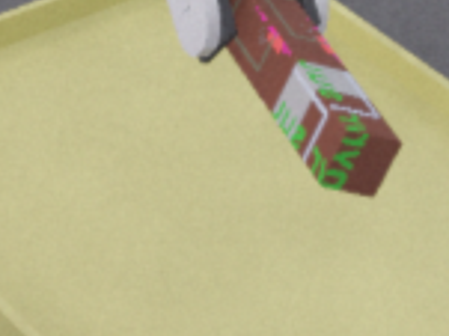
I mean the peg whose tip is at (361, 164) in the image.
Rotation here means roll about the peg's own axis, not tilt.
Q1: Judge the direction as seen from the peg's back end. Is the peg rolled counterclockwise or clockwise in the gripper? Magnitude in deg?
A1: 19.4° counterclockwise

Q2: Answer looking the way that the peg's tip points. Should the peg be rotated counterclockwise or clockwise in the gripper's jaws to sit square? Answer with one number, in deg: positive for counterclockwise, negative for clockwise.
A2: -19.4

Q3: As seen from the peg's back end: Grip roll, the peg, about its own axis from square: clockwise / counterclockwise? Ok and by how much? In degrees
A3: 19.4° counterclockwise

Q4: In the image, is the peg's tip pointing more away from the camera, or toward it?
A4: toward
